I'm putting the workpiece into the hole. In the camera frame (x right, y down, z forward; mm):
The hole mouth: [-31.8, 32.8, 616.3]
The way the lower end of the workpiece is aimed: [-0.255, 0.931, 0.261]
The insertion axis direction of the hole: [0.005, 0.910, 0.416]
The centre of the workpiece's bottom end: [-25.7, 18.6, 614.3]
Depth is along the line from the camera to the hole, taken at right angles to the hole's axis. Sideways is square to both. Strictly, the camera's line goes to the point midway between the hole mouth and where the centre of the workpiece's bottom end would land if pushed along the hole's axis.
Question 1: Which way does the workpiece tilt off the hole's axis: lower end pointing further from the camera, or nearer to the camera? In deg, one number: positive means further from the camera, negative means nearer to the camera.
-8
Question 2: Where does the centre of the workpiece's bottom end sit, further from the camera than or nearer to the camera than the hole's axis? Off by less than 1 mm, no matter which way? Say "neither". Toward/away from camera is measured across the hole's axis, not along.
Further
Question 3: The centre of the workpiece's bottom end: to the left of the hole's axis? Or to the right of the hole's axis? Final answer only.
Right
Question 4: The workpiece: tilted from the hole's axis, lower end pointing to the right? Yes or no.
No
